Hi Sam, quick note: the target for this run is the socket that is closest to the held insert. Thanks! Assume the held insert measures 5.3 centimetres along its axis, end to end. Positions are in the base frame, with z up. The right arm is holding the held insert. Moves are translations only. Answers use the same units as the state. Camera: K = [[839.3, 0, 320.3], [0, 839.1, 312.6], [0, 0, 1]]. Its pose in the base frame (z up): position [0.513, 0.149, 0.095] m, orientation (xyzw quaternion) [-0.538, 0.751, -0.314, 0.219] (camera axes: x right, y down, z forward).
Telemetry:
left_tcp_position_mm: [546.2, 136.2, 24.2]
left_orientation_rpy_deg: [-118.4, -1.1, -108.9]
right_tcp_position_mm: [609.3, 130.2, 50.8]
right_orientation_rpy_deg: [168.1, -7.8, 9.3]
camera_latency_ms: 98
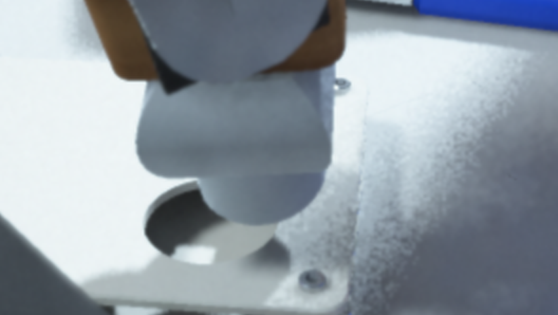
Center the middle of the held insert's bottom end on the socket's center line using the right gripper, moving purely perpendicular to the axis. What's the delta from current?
[2.6, 8.2, 0.0]
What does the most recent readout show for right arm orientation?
[168.1, -7.8, 9.3]
